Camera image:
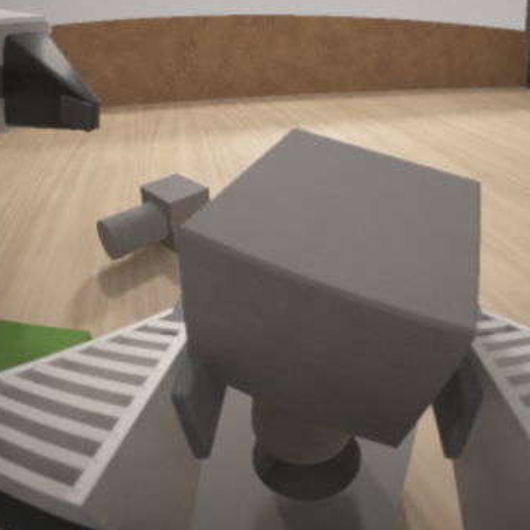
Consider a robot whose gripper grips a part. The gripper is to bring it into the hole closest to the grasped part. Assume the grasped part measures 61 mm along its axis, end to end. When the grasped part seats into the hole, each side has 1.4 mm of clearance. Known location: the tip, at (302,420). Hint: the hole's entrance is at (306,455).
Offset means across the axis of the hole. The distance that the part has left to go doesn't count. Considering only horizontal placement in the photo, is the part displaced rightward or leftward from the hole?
It's displaced leftward.
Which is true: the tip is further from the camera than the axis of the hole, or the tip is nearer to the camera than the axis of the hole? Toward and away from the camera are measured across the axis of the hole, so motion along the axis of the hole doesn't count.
further
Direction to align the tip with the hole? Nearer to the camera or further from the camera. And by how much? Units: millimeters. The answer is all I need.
nearer, 3.9 mm
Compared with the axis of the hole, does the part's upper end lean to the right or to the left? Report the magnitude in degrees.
right, 7°
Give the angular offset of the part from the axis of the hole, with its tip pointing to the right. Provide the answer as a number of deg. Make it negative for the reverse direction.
-7
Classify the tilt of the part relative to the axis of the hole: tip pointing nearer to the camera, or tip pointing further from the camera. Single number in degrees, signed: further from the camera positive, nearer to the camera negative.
8
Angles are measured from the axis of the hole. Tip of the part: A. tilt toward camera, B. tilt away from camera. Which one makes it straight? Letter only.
A
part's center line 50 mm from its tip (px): (344,266)
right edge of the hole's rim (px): (361,453)
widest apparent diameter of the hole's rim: 109 px
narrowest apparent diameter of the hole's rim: 86 px
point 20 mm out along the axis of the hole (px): (306,410)
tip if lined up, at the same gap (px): (306,434)
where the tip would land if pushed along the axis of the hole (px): (302,441)
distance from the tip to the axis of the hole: 4.0 mm
